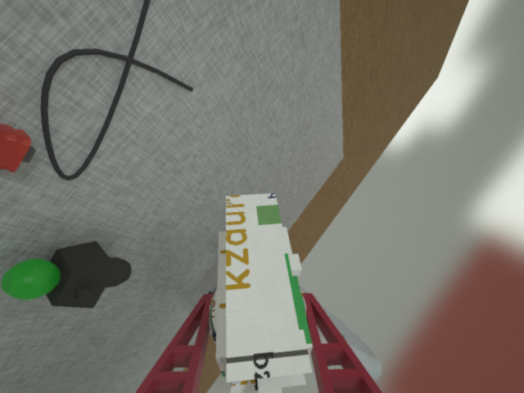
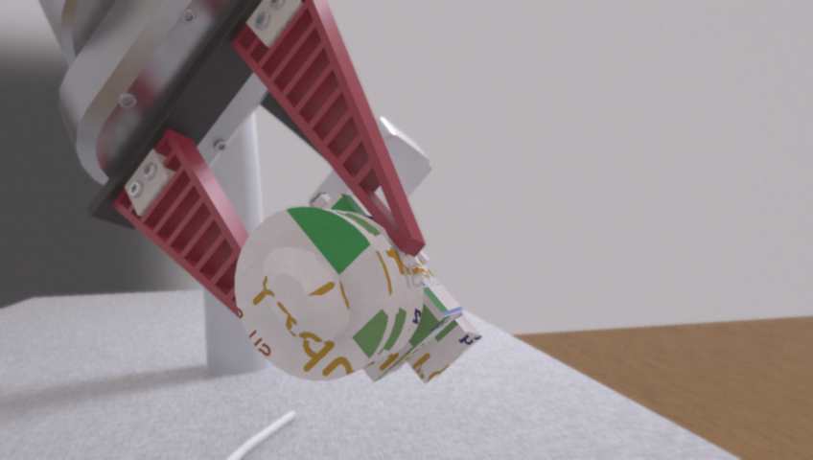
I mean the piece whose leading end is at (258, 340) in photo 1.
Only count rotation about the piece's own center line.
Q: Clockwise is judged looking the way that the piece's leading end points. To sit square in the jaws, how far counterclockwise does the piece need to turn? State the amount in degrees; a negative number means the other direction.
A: -5

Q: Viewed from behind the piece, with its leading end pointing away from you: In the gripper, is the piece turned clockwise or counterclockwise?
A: Counterclockwise

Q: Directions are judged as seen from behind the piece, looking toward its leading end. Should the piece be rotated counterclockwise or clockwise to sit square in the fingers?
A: Clockwise
